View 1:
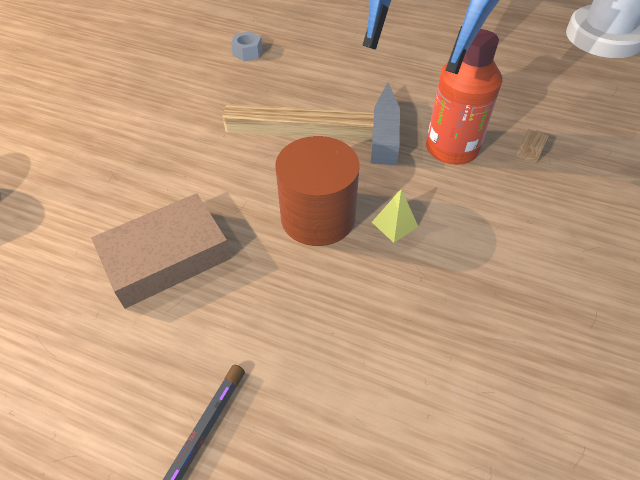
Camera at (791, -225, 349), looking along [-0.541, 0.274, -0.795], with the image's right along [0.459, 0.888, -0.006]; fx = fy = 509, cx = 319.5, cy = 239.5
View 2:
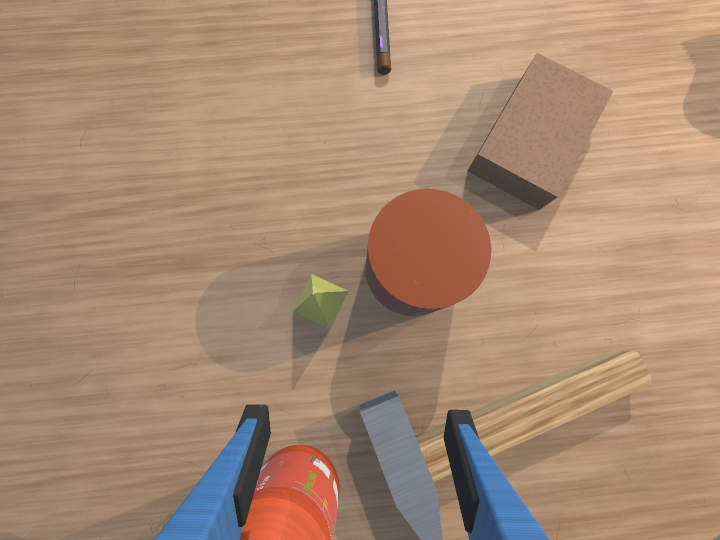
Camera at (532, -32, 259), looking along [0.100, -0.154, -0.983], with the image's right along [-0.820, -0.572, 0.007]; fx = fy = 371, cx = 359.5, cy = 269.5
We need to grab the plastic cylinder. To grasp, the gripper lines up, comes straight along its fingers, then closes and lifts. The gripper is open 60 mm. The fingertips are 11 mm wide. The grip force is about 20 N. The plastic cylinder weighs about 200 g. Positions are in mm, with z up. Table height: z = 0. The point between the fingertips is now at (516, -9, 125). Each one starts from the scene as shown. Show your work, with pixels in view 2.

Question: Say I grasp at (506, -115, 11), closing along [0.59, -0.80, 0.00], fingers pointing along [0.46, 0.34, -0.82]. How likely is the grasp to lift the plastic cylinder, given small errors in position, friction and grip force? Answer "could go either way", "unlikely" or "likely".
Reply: Open fingertips: (455, 218) and (462, 304)
Their height above the table: 11 mm
Way in: clear.
The fingers overlap it by 13 mm from their tips.
They meet a corner or a slope.
That's too steep for friction to hold.
Answer: unlikely

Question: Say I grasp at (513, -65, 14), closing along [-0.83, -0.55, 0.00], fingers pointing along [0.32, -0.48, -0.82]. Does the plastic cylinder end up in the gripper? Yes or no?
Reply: Open fingertips: (365, 312) and (456, 315)
Their height above the table: 14 mm
Way in: clear.
The fingers overlap it by 9 mm from their tips.
They meet a corner or a slope.
That's too steep for friction to hold.
Answer: No
